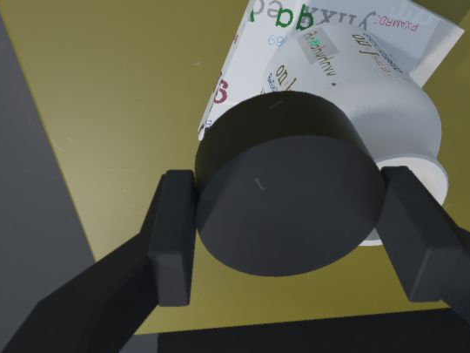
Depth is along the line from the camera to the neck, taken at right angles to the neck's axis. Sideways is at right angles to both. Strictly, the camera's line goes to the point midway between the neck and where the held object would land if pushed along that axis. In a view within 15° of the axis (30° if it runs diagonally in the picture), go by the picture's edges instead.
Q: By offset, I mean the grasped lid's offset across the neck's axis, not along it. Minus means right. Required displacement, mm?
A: -26.6 mm

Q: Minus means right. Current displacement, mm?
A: 26.6 mm

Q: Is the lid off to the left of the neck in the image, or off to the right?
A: It's off to the left.

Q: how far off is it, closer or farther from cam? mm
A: closer, 40.6 mm
